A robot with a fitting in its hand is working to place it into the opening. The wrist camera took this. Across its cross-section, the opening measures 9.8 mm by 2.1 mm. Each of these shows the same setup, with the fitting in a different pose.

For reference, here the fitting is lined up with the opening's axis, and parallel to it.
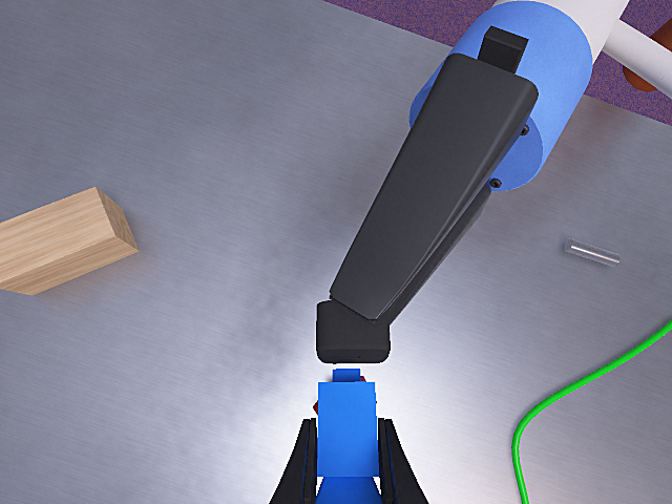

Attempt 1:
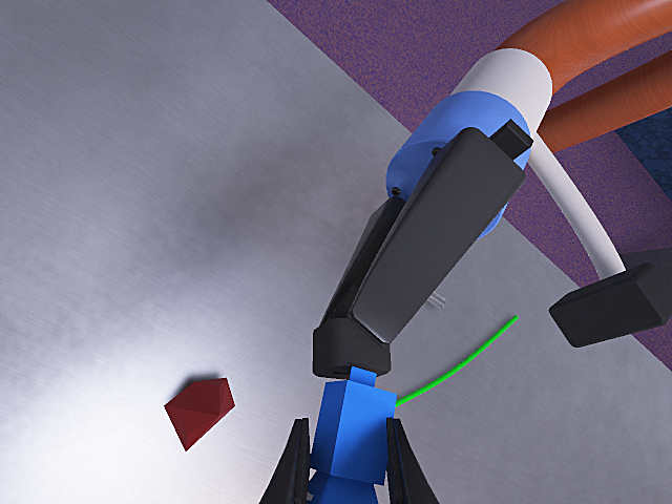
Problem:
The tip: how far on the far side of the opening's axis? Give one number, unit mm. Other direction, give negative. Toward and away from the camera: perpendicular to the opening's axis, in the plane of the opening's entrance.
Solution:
-11
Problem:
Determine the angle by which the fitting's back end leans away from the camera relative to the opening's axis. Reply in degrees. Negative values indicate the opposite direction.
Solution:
2.8

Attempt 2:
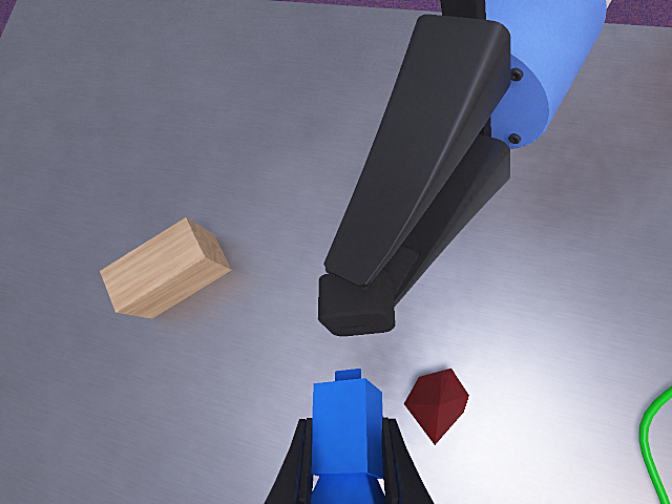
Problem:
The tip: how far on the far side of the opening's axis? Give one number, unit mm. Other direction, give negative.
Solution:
1
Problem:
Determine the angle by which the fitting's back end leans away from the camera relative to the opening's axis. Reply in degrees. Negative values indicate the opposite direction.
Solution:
-2.9

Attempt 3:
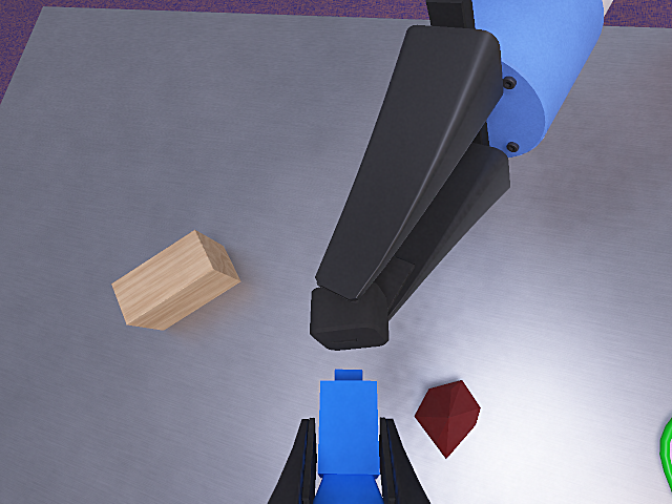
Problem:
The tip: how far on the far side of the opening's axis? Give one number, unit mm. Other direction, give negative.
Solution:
1
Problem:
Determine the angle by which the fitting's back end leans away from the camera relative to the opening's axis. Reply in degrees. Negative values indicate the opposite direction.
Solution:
-0.8

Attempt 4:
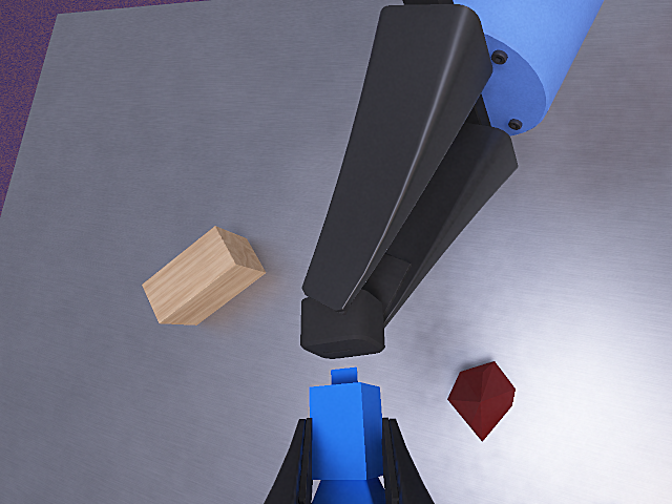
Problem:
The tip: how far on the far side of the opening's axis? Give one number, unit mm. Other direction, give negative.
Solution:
2
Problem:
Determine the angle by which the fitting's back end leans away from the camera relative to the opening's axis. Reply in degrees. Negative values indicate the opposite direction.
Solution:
4.1

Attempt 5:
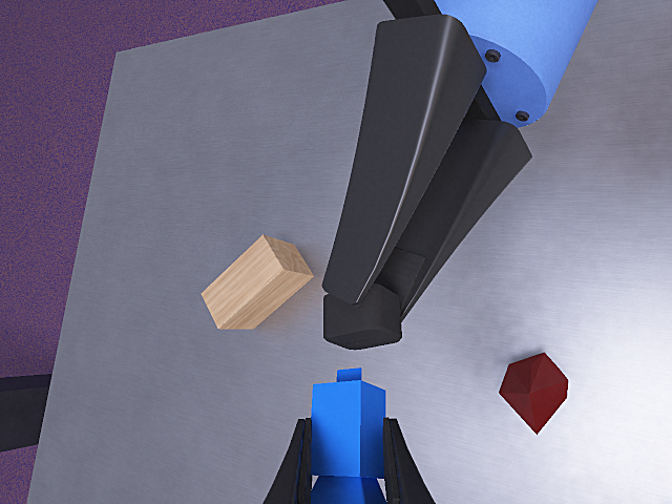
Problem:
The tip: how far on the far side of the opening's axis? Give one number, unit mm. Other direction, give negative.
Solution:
-8
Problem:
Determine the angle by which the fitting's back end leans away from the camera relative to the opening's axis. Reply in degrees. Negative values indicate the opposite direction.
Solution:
-0.2

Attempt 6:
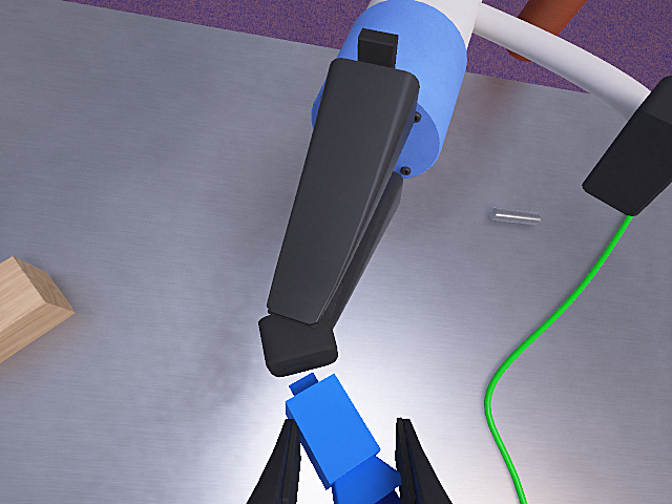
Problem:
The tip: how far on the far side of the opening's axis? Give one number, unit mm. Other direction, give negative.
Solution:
-2
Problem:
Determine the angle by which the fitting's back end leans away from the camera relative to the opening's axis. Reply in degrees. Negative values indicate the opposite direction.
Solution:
-2.2

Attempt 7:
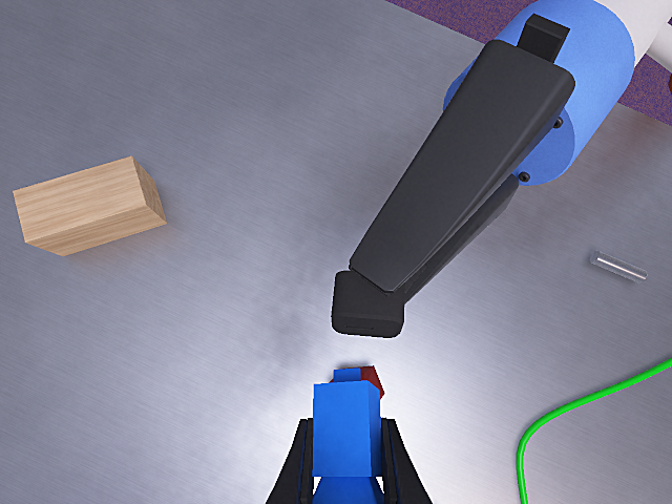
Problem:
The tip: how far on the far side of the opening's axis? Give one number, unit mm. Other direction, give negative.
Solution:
1
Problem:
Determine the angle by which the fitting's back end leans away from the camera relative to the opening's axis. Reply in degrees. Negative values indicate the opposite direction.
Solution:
-0.1
